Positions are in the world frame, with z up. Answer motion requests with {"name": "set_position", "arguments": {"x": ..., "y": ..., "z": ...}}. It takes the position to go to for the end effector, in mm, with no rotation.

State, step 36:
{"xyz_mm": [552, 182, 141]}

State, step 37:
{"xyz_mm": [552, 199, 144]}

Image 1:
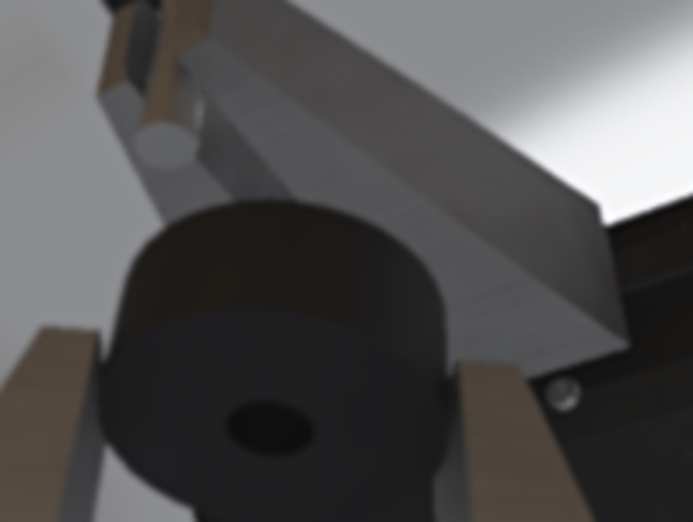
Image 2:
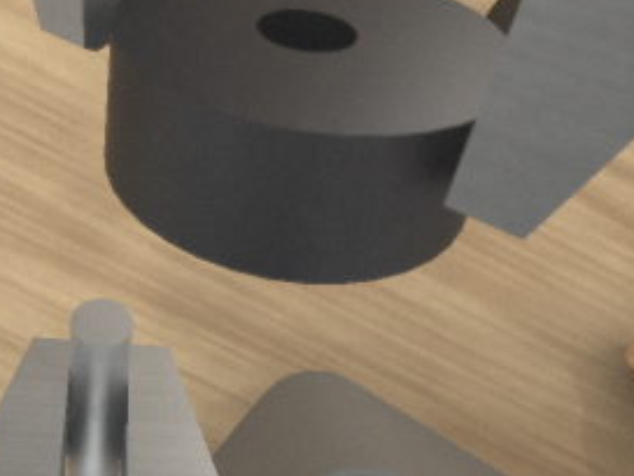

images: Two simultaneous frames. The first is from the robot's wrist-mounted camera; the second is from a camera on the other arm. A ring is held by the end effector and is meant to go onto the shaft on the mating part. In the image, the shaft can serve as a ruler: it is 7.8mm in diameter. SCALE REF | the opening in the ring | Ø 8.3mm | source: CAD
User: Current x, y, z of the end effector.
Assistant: [552, 199, 144]
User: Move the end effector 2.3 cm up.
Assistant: {"name": "set_position", "arguments": {"x": 552, "y": 199, "z": 167}}
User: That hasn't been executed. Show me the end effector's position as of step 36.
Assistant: [552, 182, 141]
